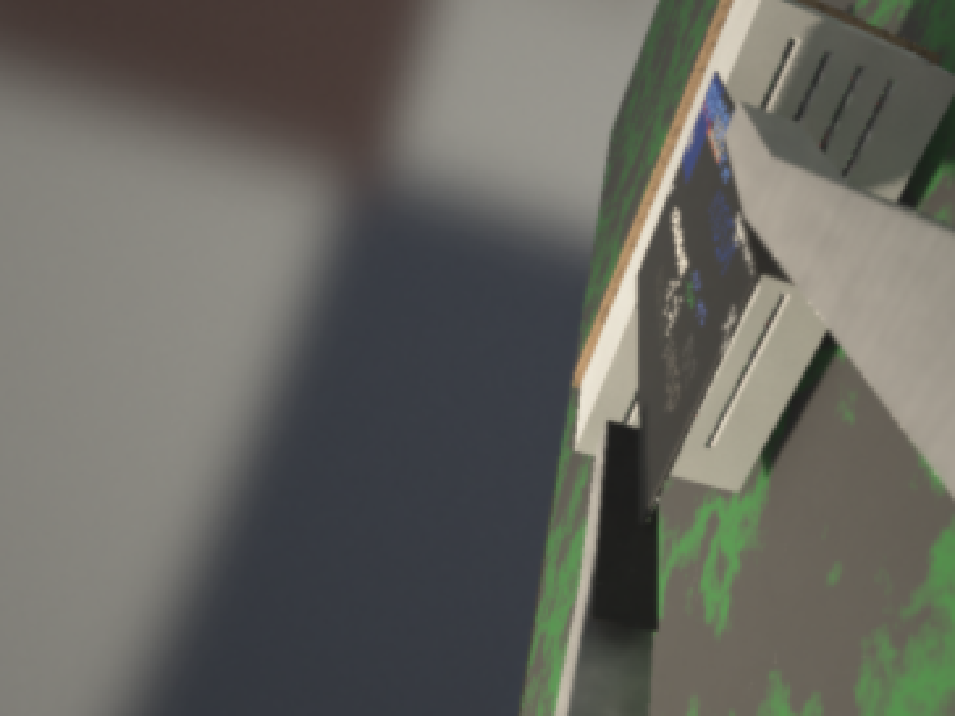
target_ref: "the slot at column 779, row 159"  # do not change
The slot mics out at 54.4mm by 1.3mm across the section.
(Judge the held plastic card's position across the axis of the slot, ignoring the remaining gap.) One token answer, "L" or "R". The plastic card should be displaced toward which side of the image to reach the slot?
R
